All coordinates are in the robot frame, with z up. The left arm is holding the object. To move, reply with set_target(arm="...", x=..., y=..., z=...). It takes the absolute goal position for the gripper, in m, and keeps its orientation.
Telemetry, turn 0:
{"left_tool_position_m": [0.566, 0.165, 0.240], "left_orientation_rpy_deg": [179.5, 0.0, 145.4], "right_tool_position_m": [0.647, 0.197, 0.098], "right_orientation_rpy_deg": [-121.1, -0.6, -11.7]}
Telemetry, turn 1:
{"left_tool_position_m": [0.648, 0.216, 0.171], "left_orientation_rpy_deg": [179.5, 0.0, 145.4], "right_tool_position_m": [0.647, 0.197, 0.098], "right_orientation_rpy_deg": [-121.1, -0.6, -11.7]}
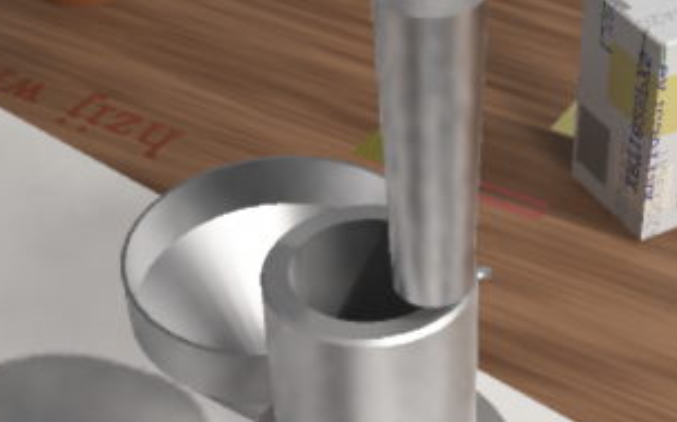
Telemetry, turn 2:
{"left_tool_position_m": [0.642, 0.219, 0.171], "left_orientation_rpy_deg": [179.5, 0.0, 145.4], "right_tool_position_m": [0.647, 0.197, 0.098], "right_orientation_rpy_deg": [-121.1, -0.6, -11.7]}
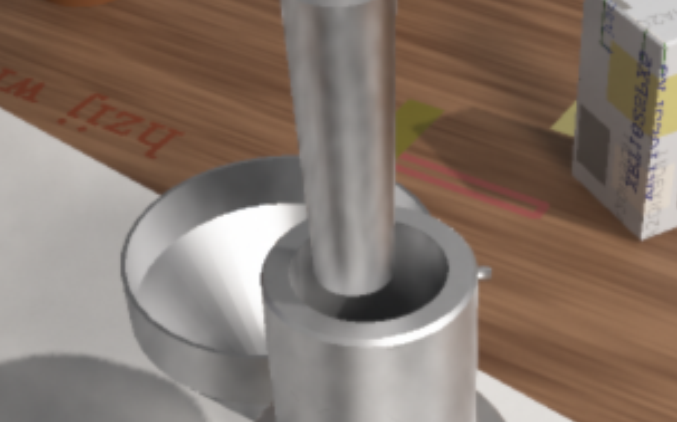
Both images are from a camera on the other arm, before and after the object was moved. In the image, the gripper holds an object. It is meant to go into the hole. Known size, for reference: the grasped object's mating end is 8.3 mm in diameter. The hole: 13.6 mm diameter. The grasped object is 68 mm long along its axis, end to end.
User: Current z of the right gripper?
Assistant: 0.098 m

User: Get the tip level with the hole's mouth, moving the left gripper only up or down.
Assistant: set_target(arm="left", x=0.642, y=0.219, z=0.169)
